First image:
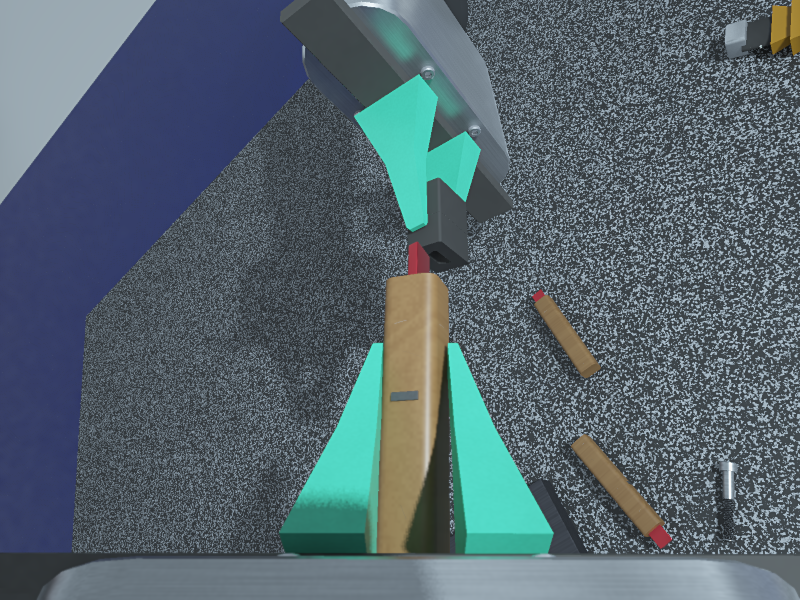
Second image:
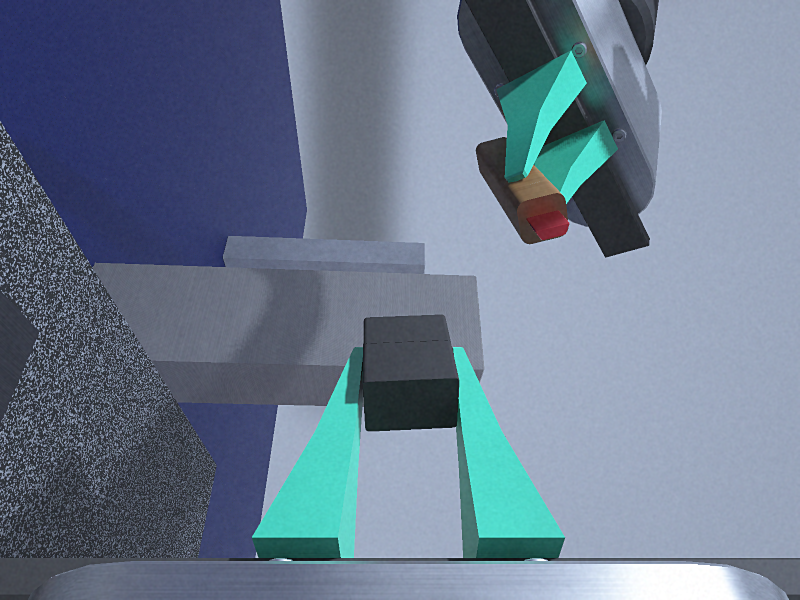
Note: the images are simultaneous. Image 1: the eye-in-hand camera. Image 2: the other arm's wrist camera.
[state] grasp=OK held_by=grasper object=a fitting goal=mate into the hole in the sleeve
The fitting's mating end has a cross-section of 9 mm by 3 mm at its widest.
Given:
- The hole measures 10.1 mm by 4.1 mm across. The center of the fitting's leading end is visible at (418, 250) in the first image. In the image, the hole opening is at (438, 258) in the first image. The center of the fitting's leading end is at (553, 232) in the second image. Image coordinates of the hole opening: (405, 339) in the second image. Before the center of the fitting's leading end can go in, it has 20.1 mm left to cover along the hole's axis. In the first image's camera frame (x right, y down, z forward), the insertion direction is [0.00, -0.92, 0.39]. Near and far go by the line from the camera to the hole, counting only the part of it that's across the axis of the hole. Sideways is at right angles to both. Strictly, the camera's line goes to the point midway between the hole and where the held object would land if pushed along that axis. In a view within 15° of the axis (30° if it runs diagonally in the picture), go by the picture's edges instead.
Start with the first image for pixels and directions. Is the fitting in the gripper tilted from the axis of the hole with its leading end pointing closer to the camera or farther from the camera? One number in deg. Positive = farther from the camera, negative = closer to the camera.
-0.8

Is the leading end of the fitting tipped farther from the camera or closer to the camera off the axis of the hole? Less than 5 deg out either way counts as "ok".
ok

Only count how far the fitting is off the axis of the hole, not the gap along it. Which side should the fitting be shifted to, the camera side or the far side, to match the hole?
The far side, 43 mm.

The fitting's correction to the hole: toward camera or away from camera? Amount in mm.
Away from camera, 43 mm.

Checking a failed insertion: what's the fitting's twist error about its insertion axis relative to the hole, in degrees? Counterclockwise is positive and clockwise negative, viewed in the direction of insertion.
-13.2°

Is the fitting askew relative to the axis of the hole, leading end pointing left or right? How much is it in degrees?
Right, 1.2 deg

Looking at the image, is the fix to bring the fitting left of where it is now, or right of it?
The fix is to bring it right.

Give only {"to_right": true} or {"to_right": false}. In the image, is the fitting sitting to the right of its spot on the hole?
{"to_right": false}

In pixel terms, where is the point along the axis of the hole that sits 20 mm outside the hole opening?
(439, 314)

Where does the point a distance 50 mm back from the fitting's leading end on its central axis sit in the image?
(414, 458)

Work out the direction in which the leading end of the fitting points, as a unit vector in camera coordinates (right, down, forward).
[0.02, -0.92, 0.38]

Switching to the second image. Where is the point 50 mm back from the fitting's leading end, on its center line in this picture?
(510, 177)

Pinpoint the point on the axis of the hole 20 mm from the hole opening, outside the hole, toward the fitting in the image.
(401, 297)

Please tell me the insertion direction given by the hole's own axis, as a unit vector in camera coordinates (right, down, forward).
[0.06, 0.50, -0.87]

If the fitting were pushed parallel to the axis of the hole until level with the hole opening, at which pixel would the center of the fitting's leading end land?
(578, 267)

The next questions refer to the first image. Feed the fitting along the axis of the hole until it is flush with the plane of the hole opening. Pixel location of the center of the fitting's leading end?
(417, 182)

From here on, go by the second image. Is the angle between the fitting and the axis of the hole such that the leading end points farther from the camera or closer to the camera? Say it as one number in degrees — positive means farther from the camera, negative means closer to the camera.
-1.3

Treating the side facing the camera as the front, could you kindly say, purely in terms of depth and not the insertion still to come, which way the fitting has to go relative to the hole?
Toward the back
